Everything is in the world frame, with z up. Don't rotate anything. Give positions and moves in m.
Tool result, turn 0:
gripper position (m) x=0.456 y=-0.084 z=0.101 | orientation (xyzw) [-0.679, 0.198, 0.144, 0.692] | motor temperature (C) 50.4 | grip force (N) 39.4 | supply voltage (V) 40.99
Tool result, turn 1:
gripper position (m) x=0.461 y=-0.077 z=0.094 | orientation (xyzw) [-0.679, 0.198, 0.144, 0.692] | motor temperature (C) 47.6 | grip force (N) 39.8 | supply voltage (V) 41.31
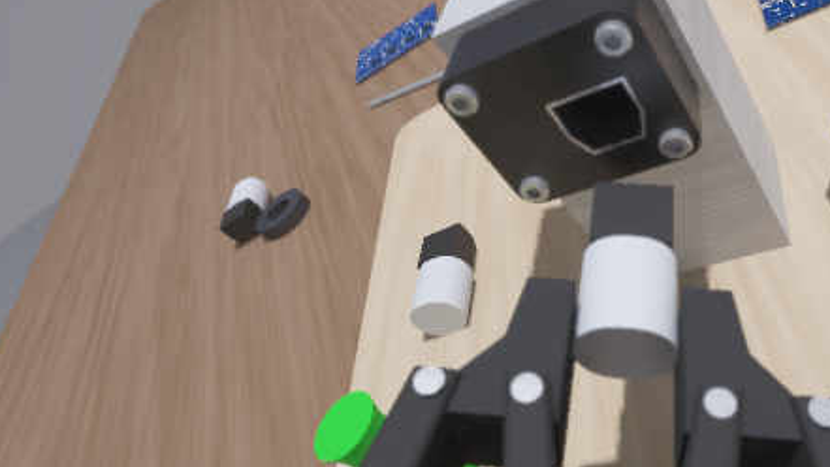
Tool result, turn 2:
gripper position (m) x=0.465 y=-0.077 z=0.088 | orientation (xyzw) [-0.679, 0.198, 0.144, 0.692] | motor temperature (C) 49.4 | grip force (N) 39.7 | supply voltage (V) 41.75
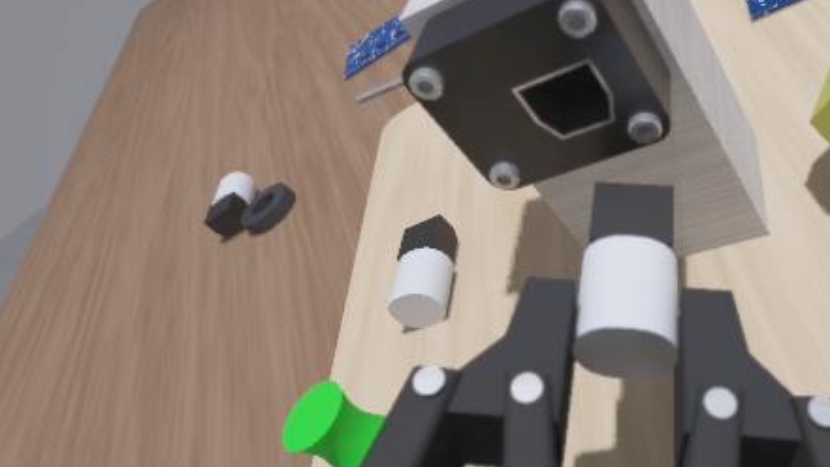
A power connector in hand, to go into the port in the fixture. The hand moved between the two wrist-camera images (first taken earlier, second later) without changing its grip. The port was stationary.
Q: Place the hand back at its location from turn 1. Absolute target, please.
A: x=0.461 y=-0.077 z=0.094
